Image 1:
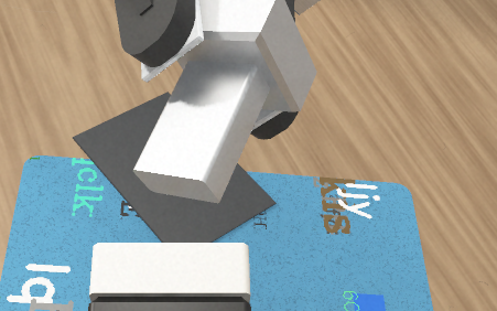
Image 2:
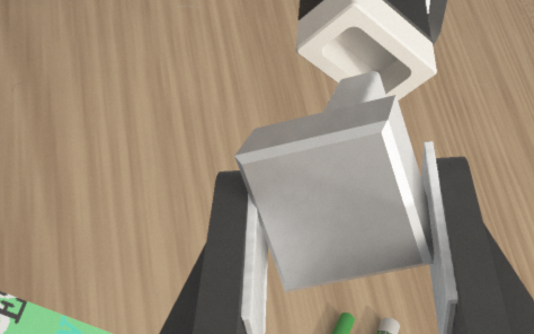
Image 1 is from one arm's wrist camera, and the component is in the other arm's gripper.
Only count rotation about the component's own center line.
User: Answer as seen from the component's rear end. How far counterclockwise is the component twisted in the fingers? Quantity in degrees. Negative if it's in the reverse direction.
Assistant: 14.8
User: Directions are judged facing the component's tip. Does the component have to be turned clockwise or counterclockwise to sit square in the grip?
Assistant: counterclockwise
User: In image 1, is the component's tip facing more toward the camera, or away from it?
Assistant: toward
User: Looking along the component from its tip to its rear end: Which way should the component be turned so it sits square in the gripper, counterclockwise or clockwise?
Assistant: counterclockwise
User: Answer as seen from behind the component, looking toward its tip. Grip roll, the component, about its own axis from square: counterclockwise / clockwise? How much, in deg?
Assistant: counterclockwise, 14.8 degrees
